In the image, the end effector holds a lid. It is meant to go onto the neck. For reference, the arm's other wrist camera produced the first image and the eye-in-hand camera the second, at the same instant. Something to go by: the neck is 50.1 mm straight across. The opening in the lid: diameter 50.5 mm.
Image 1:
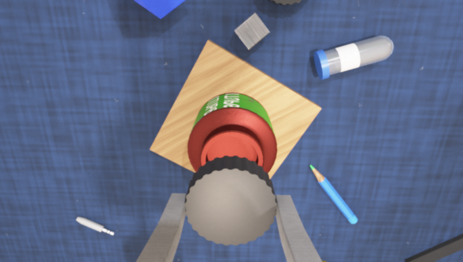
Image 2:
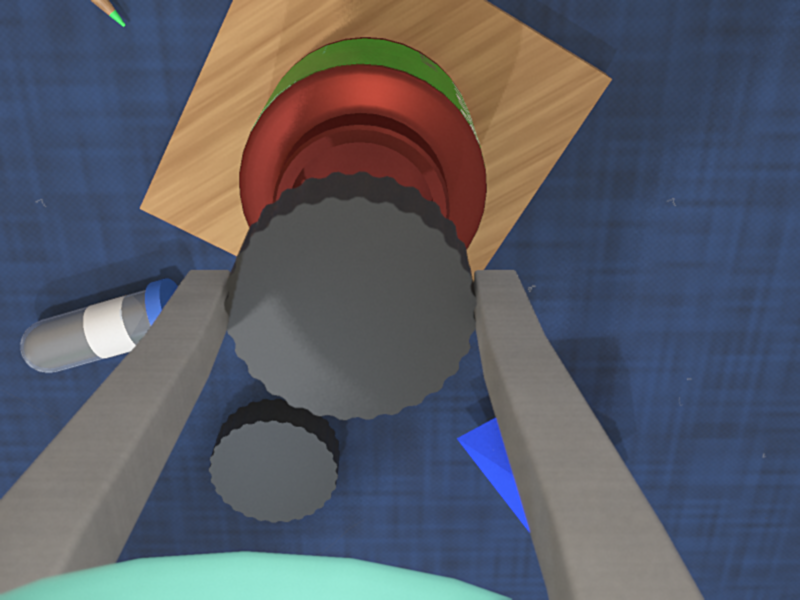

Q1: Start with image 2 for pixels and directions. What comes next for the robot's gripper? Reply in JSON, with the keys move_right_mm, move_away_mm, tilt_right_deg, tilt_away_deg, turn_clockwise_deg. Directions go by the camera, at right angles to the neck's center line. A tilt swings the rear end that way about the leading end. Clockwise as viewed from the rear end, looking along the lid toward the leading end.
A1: {"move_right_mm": 0.0, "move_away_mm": 0.0, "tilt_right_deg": 0, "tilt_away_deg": 0, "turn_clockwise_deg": 0}
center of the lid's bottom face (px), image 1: (231, 193)
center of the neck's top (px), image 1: (231, 160)
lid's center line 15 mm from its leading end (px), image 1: (230, 207)
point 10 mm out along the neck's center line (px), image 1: (231, 167)
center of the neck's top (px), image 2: (361, 213)
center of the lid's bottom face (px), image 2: (354, 283)
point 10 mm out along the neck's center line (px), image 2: (359, 226)
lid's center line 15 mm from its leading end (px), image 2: (351, 313)
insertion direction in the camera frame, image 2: [-0.01, -0.45, 0.89]
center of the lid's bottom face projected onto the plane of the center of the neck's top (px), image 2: (361, 213)
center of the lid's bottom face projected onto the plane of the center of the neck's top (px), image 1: (231, 160)
